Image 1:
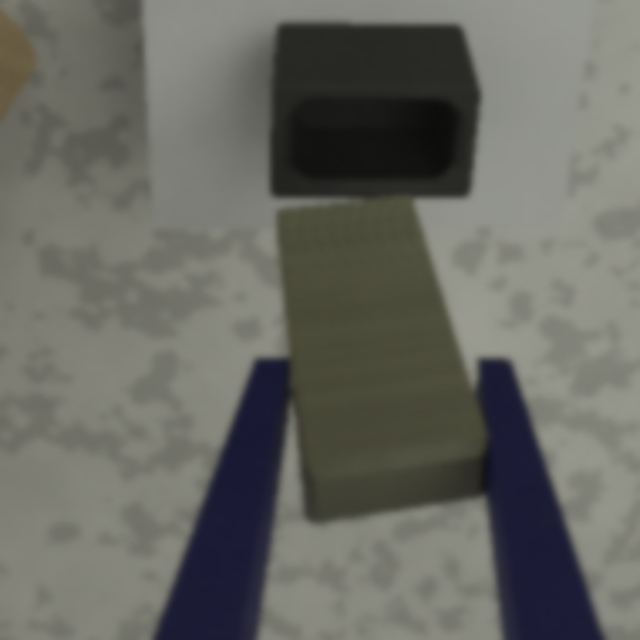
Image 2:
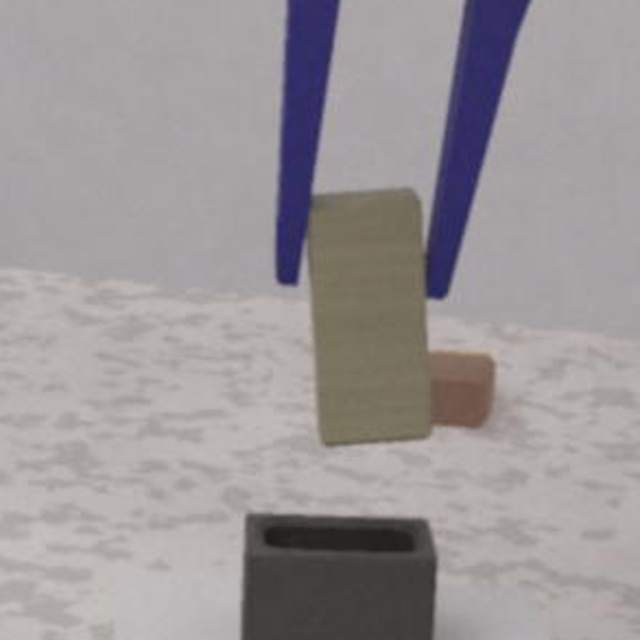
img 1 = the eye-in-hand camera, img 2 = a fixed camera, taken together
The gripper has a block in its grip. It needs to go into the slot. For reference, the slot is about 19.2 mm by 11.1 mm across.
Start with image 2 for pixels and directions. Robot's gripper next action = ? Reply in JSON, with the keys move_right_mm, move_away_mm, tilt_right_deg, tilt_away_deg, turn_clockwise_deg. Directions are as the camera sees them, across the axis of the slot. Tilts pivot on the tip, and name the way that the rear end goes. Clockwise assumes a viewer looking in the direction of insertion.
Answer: {"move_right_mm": -3.8, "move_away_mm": -0.4, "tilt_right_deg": 6, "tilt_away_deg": 3, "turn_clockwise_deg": 3}
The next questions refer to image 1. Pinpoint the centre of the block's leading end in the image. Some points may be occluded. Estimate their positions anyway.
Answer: (344, 220)
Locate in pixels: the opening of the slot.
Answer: (374, 145)
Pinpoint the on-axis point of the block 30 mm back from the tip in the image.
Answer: (395, 469)
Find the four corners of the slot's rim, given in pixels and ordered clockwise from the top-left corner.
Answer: (291, 103), (460, 104), (453, 185), (290, 185)
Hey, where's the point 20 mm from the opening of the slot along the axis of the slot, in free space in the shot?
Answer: (385, 268)
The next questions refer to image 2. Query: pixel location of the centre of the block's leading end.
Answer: (374, 438)
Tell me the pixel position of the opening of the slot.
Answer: (339, 534)
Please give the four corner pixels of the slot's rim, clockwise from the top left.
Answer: (263, 517), (412, 522), (418, 551), (265, 546)
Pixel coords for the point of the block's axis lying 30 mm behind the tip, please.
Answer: (362, 209)
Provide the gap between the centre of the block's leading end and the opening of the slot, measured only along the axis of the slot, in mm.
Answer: 12.9 mm
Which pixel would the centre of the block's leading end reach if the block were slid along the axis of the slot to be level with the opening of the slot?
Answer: (369, 535)
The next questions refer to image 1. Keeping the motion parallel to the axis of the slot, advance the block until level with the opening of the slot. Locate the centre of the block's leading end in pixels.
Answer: (341, 146)
